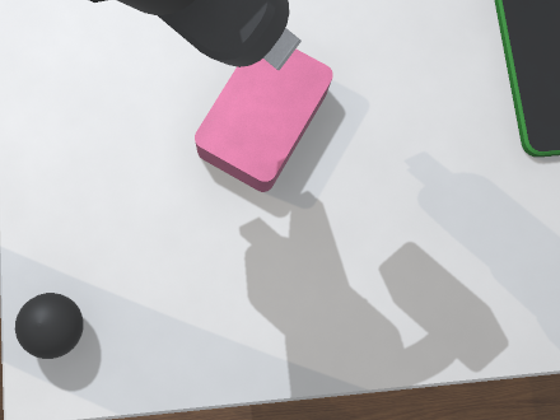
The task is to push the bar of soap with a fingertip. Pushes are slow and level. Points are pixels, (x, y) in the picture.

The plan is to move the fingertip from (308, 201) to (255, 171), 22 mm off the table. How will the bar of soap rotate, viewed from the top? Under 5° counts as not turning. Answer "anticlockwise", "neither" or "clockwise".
clockwise
